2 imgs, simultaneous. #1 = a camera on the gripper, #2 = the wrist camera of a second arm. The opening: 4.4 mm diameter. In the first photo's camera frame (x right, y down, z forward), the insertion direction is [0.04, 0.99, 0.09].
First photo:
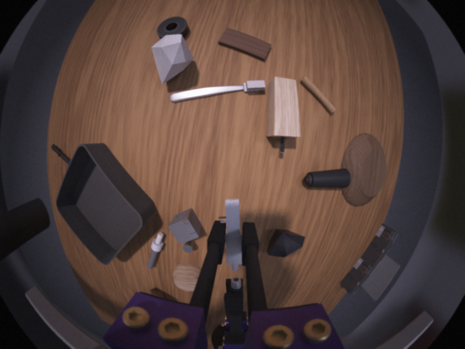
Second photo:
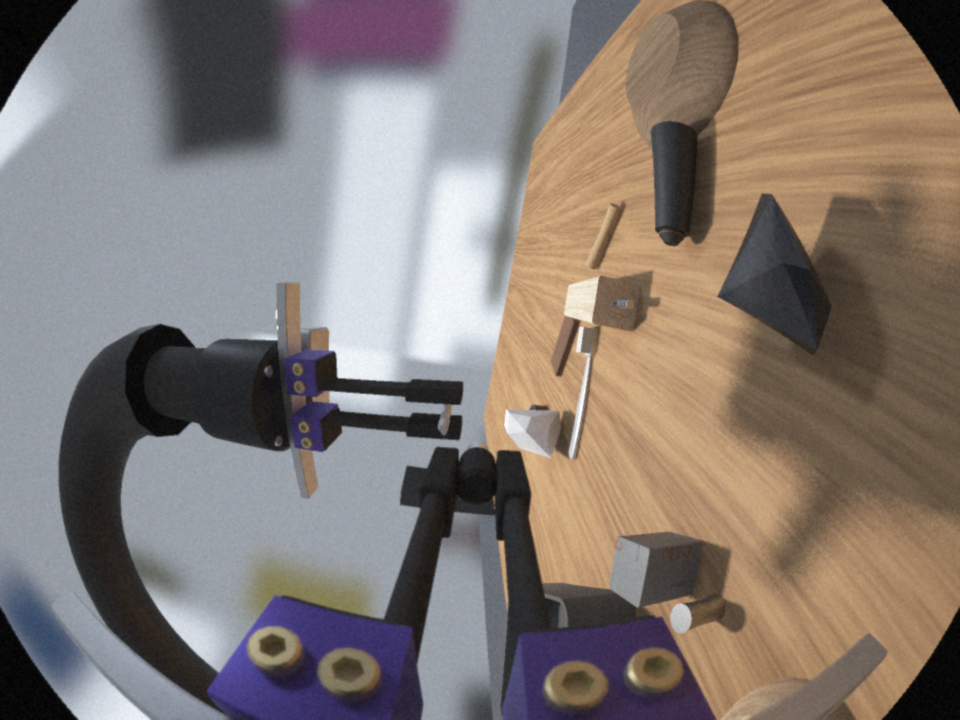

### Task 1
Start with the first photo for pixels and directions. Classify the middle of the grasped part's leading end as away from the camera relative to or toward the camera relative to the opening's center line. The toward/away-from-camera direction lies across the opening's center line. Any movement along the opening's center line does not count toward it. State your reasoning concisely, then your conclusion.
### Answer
The first photo: tip at (234, 270), opening at (235, 279)
The second photo: tip at (442, 428), opening at (478, 452)
Let g be the gap along the axis, d the offset away from the first photo's camera, and s the offset to the right in the first photo
s ≈ -0.4 mm
In the first photo it looks 5.8 mm out along the axis: 0.74 g + 0.67 d = 5.8
In the second photo it looks -13.6 mm across the axis (right is positive): 1.0 d + 0.04 s = -13.6
Solving: g = 20.1 mm, d = -13.6 mm
Answer: toward

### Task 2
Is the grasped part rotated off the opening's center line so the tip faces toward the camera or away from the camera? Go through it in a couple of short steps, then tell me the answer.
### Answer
If it were straight, the grasped part would be seen about 51° from end-on
It's seen about 48° from end-on
Its back end leans 51 - 48 = 3° toward the camera, so its tip points away from the camera
Answer: away

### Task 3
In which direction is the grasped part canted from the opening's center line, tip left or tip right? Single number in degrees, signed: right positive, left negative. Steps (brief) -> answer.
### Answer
Tip at (234, 270)
30 mm back along its center line: (233, 229)
If it were straight, that would be at (233, 228)
The difference has a component of 0.1 px right
At about 1.83 px/mm, that's 0.1 / 1.83 = 0.1 mm
Its back end leans asin(0.1 / 30) = 0° that way
Answer: 0
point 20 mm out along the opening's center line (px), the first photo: (235, 259)
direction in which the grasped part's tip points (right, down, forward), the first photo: [0.04, 0.99, 0.14]
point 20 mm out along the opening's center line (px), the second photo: (479, 431)
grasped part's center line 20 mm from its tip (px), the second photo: (446, 413)
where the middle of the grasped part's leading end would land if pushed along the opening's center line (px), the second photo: (434, 448)
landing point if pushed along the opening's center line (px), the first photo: (235, 291)
